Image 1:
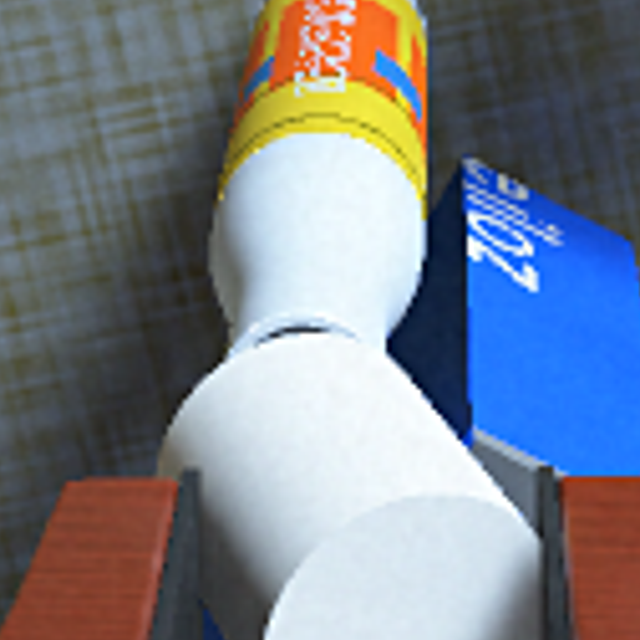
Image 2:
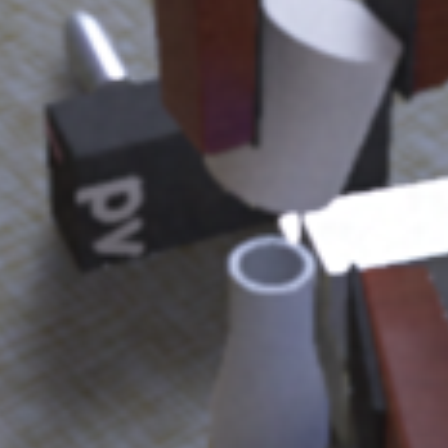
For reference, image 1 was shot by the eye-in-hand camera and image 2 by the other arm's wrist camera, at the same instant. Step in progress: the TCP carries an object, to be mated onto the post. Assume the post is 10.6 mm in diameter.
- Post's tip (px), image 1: [301, 388]
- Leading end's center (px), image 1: [292, 463]
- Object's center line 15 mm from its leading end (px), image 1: [373, 580]
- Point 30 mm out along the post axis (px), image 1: [278, 605]
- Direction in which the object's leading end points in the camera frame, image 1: [-0.40, -0.26, 0.88]
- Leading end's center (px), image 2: [270, 175]
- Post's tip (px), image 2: [271, 264]
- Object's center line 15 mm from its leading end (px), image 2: [312, 71]
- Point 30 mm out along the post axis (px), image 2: [274, 64]
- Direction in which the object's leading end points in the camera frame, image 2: [-0.35, 0.88, 0.34]
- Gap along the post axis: 13 mm
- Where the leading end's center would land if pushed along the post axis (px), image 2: [268, 260]
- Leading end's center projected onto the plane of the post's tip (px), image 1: [301, 376]
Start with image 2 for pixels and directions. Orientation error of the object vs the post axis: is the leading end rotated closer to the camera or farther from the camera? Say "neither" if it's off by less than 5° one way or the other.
Closer
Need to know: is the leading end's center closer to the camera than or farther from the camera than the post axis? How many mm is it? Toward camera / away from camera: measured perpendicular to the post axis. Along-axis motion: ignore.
1 mm farther
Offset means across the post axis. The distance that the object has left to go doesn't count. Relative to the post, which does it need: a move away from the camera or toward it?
toward
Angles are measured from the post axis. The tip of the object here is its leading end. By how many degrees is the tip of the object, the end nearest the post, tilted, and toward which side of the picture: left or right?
19° to the left
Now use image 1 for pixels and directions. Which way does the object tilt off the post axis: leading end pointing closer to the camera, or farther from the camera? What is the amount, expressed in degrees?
1° closer
